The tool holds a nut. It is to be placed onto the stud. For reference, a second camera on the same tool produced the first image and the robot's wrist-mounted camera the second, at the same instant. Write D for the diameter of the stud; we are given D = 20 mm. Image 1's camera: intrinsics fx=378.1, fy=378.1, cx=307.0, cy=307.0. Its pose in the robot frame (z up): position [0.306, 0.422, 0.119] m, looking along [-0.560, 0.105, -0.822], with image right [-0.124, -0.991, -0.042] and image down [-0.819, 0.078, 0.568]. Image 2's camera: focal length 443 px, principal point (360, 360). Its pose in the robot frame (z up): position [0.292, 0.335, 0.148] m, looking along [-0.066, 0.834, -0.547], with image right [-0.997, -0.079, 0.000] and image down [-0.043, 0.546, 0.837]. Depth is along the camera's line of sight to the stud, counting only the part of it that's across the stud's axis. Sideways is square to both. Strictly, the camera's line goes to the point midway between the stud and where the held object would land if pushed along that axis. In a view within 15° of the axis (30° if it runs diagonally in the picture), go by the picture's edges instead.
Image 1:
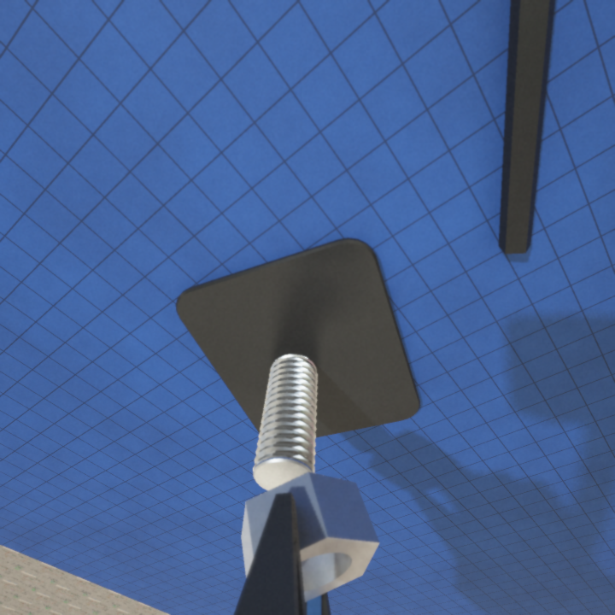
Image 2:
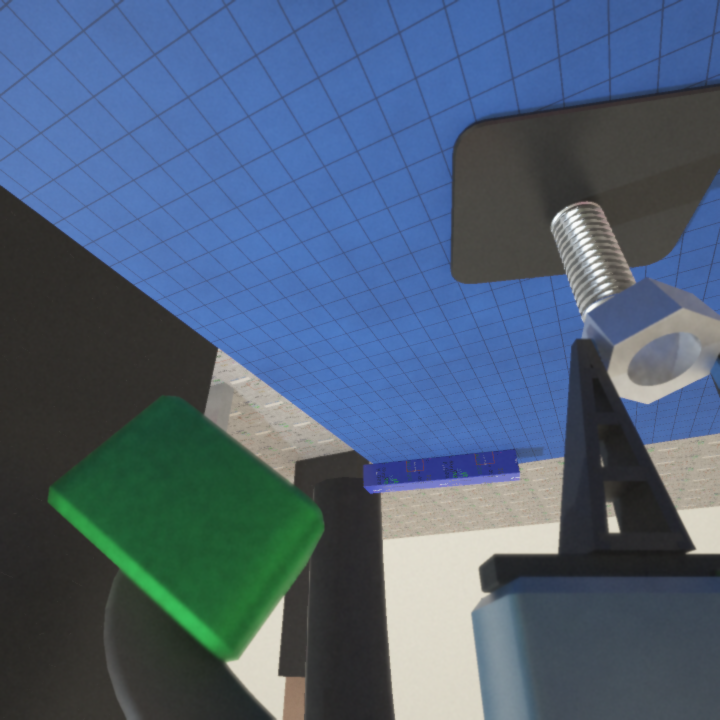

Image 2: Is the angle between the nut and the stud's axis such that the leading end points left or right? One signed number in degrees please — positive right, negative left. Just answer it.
-14

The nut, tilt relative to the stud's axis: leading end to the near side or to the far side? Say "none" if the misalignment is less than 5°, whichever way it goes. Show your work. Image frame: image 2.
Leading end at (631, 326)
10 mm back along its center line: (649, 345)
If it were straight, that would be at (642, 352)
The difference has a component of 3.0 px to the near side
At about 1.58 px/mm, that's 3.0 / 1.58 = 1.9 mm
Its tail end leans asin(1.9 / 10) = 11° that way, so its leading end points to the far side
=> far side

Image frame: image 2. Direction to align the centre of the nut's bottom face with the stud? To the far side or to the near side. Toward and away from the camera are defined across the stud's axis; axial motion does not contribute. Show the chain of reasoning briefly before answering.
Image 2: leading end at (631, 326), stud at (613, 313)
Image 1: leading end at (298, 508), stud at (283, 478)
Let g be the gap along the axis, d the offset away from image 2's camera, and s the offset to the right in image 2
s ≈ 3.5 mm
In image 2 it looks 5.8 mm out along the axis: 0.84 g + 0.55 d - 0.01 s = 5.8
In image 1 it looks 5.3 mm across the axis (right is positive): -0.59 d + 0.81 s = 5.3
Solving: g = 9.7 mm, d = -4.2 mm
=> far side
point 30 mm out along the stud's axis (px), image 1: (271, 591)
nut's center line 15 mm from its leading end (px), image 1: (312, 565)
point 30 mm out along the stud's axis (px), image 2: (644, 390)
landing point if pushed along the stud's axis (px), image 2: (622, 303)
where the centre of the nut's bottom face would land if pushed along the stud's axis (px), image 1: (300, 477)
